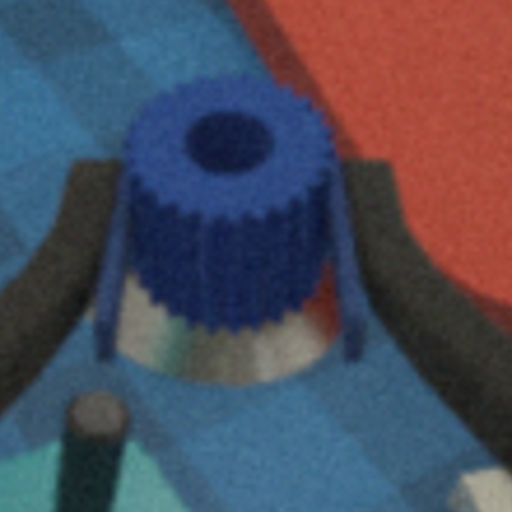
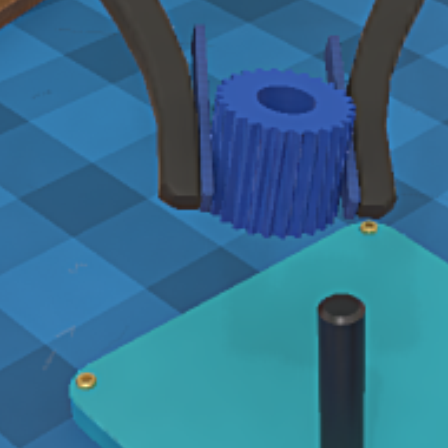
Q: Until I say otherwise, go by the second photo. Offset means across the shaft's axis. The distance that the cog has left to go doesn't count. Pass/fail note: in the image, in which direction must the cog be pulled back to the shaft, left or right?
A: Right

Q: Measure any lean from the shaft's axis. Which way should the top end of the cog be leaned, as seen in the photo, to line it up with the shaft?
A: Left

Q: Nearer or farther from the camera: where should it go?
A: farther

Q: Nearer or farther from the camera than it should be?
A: nearer

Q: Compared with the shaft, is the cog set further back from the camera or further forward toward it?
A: Further forward

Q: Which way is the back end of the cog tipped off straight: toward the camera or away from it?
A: The back end is tipped away from the camera.
